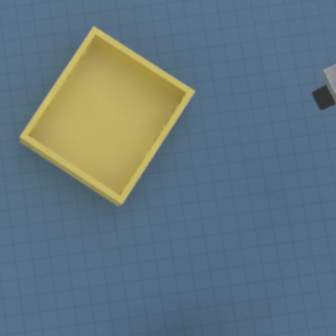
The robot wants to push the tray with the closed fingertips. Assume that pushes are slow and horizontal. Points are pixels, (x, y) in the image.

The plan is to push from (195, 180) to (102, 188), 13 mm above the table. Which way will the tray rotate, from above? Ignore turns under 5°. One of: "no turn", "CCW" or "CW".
CW
